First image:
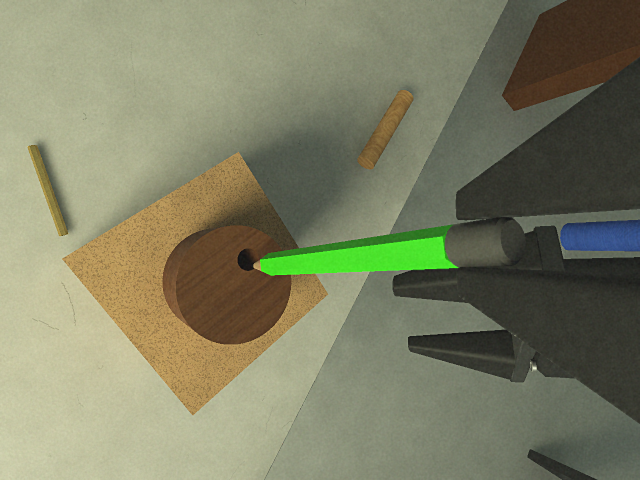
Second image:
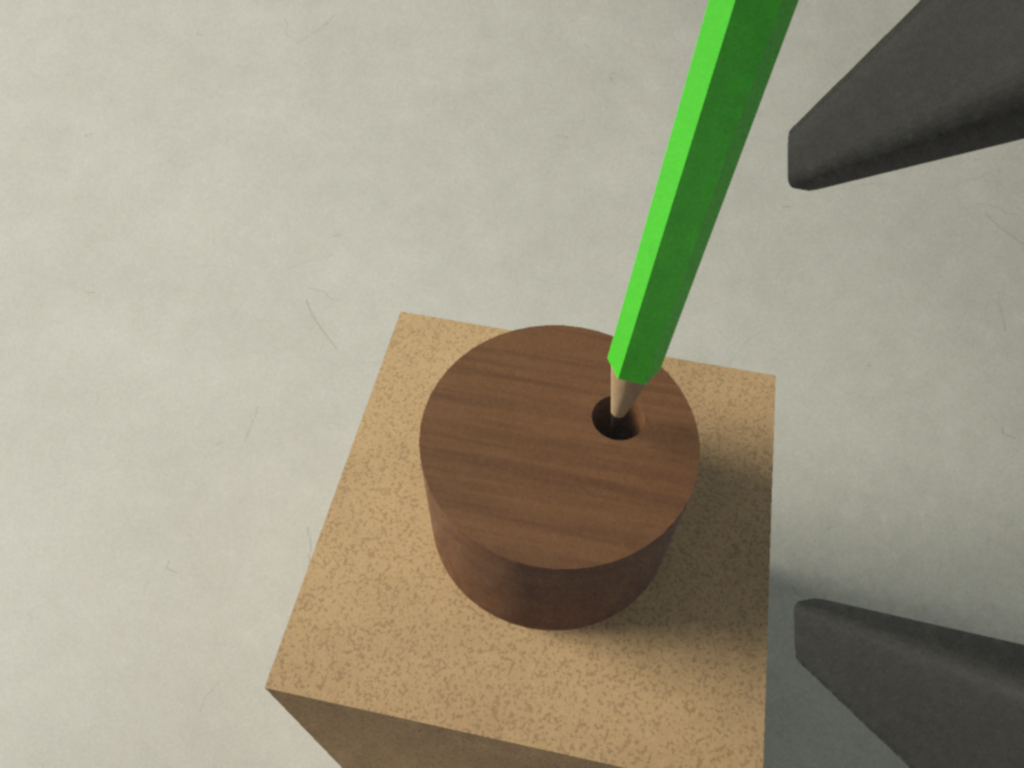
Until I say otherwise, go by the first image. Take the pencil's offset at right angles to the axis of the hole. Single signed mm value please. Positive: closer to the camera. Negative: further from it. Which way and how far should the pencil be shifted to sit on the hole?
1.8

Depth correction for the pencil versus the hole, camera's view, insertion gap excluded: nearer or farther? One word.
nearer

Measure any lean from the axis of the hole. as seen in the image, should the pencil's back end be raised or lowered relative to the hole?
it should be lowered.

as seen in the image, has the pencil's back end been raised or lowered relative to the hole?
it's been raised.

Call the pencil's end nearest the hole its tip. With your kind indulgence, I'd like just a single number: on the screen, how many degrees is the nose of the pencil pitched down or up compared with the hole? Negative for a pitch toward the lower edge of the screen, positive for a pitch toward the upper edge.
-4°

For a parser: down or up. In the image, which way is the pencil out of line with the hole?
down
